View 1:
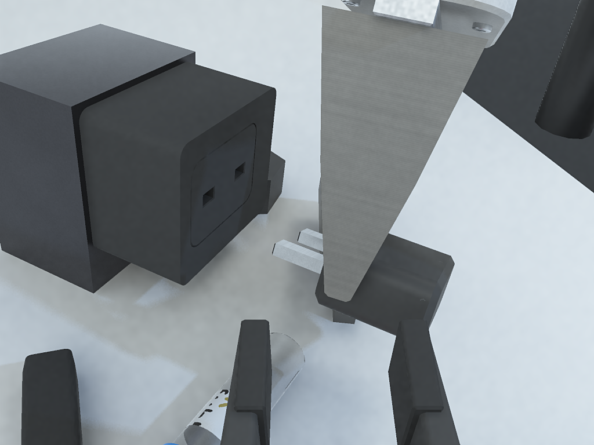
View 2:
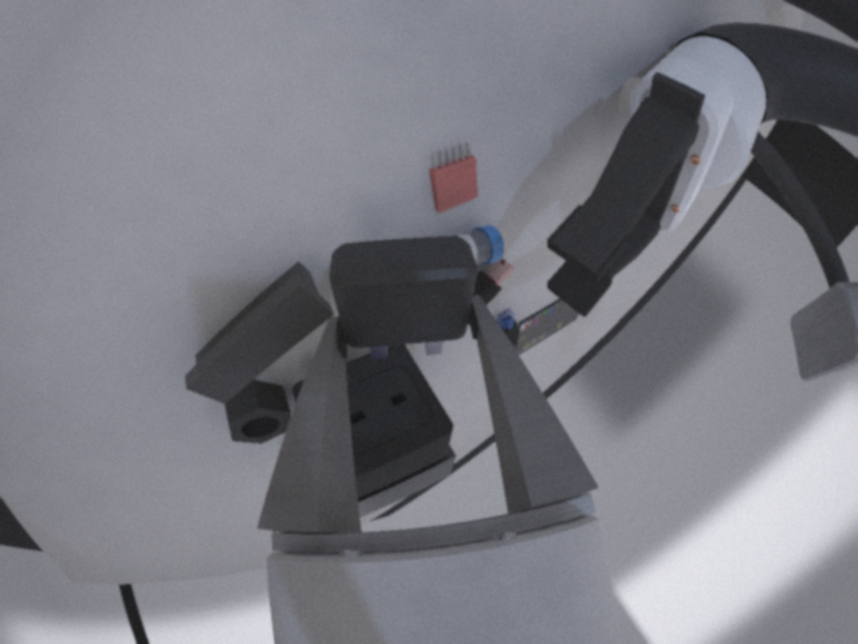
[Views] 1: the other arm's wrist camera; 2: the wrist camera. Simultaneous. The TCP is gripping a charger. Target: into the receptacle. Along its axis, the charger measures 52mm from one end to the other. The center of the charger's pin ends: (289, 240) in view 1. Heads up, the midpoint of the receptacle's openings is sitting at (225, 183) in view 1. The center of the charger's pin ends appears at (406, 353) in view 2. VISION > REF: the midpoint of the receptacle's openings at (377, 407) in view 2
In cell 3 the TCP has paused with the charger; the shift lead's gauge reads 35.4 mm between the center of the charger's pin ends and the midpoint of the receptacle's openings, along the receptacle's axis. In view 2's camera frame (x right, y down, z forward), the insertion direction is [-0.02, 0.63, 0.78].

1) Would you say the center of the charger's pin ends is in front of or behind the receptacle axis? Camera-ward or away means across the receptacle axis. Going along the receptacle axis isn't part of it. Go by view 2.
behind
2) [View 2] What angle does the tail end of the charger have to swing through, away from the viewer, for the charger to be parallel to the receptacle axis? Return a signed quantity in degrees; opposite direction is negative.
0
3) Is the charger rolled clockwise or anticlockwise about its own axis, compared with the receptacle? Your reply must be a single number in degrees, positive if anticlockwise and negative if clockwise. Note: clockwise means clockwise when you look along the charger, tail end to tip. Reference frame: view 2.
-21
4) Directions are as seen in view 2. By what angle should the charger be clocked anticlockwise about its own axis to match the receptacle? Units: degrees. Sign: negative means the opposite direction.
21
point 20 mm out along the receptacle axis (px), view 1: (272, 201)
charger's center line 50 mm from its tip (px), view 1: (435, 296)
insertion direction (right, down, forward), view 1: [-0.90, -0.33, 0.29]
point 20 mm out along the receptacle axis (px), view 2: (372, 388)
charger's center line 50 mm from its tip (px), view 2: (402, 258)
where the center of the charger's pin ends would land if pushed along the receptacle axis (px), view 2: (408, 393)
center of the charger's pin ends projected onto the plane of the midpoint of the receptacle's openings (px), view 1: (199, 205)
